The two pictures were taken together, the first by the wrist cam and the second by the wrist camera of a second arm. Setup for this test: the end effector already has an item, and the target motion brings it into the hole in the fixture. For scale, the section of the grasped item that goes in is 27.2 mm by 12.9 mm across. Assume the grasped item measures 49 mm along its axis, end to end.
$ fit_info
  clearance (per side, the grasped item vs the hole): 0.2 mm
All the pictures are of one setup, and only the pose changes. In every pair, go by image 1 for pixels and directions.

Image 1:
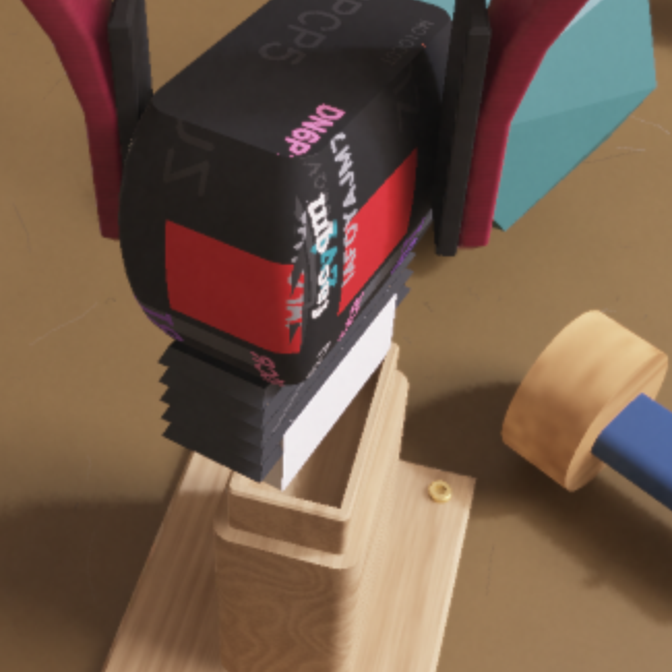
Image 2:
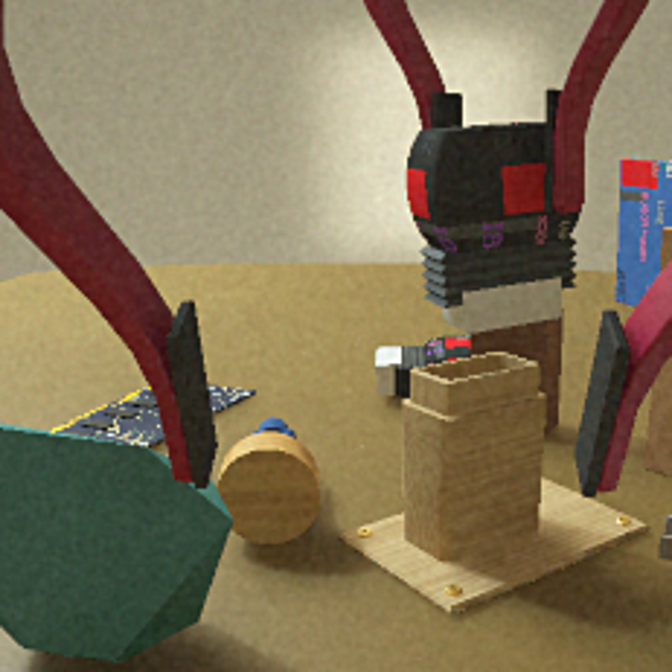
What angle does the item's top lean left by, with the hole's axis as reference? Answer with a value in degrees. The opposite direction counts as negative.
-1
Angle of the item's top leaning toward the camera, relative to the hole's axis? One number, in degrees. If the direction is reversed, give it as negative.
-5
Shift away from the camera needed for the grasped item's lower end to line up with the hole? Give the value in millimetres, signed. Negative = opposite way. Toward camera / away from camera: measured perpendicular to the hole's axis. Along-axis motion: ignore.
+6.9
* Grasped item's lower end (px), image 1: (292, 400)
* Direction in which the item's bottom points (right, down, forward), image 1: [-0.02, 0.76, 0.65]
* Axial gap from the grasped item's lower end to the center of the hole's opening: 11.3 mm

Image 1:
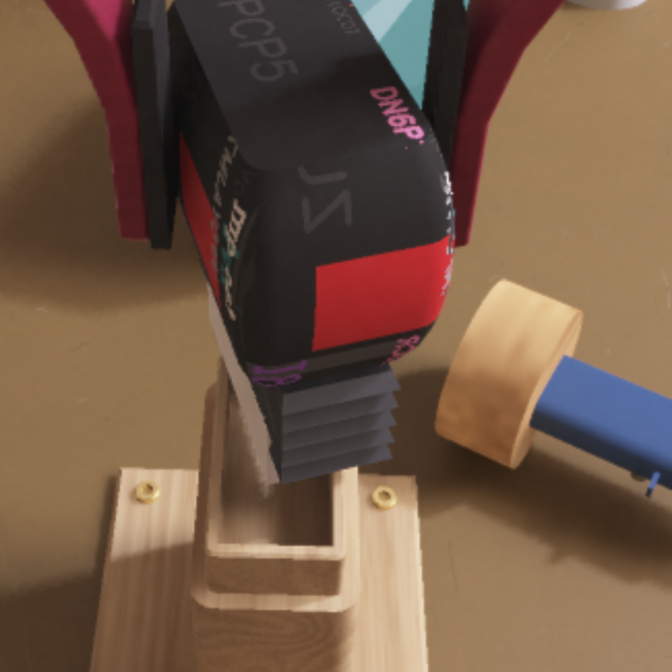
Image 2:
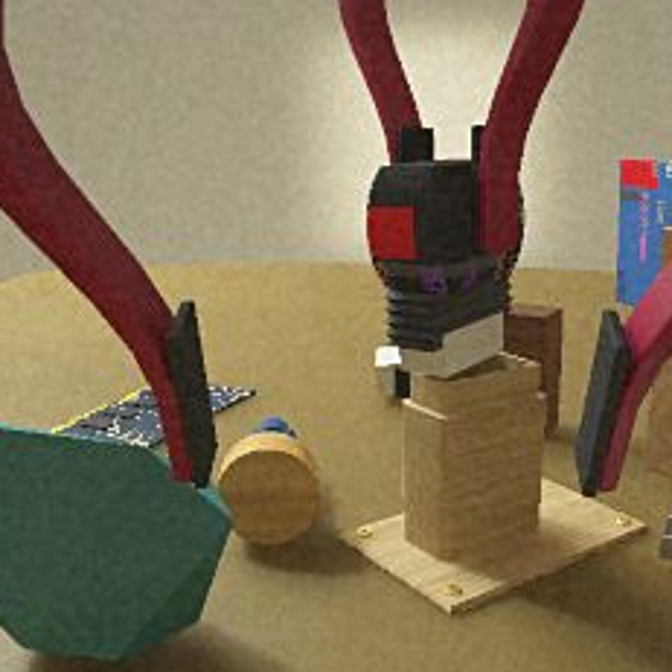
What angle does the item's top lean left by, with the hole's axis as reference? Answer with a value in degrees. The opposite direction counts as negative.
0
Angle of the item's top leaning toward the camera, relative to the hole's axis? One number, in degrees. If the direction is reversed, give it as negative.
-2
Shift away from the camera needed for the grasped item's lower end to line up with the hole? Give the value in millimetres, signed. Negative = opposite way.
-6.6
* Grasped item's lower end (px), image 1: (287, 391)
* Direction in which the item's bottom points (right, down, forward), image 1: [0.00, 0.73, 0.69]
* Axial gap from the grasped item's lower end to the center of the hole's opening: 2.3 mm

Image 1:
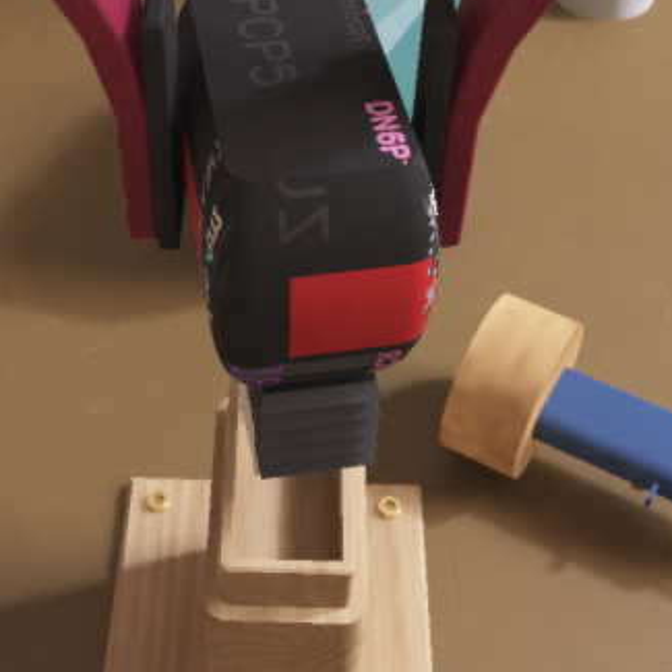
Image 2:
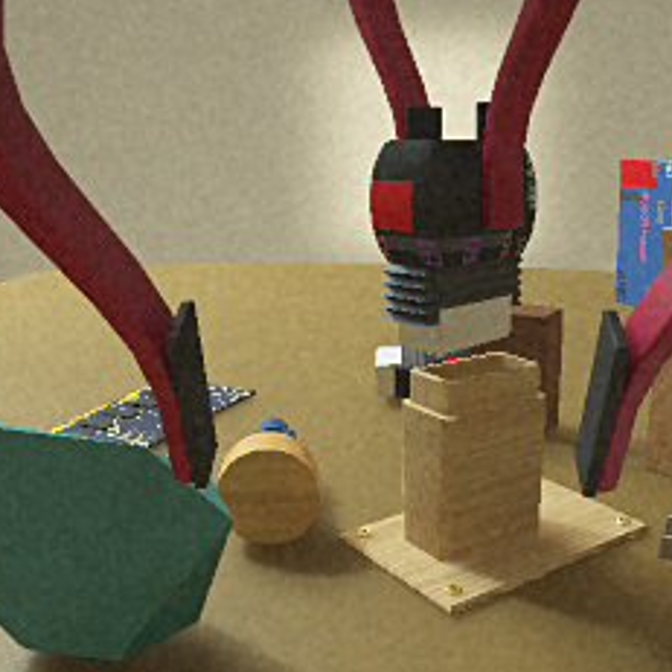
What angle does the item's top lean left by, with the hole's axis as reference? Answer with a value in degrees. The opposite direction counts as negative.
0
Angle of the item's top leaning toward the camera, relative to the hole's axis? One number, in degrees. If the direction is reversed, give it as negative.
0
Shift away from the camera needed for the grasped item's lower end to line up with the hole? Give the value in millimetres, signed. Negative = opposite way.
-6.6
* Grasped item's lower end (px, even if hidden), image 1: (289, 383)
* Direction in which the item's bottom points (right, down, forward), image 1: [0.00, 0.69, 0.72]
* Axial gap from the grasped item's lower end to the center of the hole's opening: 7.5 mm

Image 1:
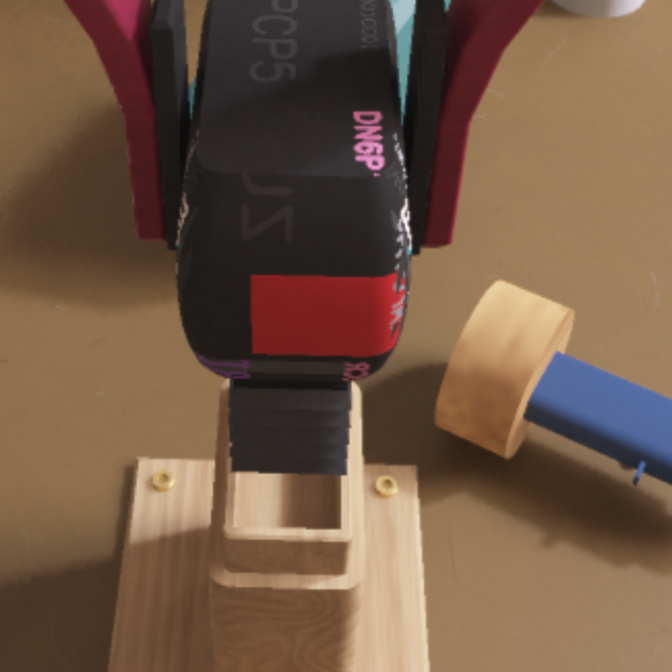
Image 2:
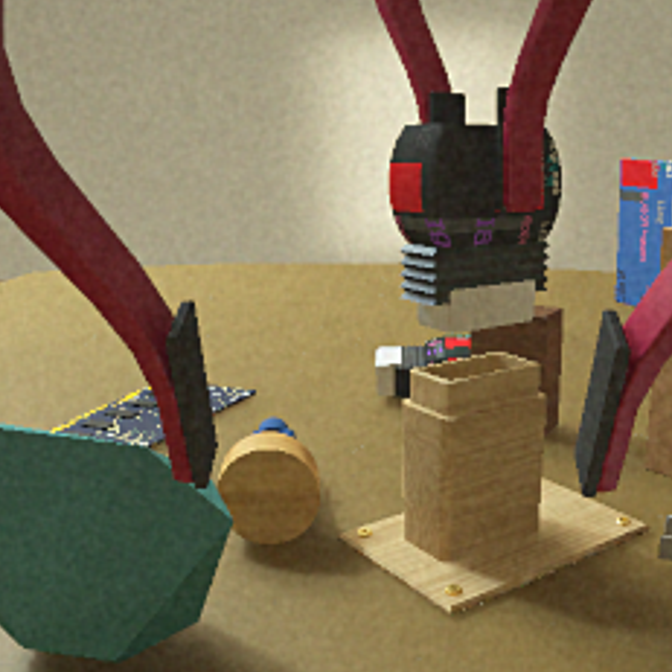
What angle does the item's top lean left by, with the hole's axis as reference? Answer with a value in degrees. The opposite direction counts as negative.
0
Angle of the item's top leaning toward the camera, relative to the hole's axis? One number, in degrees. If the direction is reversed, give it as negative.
0
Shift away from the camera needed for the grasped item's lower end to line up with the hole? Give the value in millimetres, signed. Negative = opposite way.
0.0
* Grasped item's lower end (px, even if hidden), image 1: (290, 383)
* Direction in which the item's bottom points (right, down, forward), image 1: [0.00, 0.69, 0.72]
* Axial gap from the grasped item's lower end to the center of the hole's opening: 11.2 mm
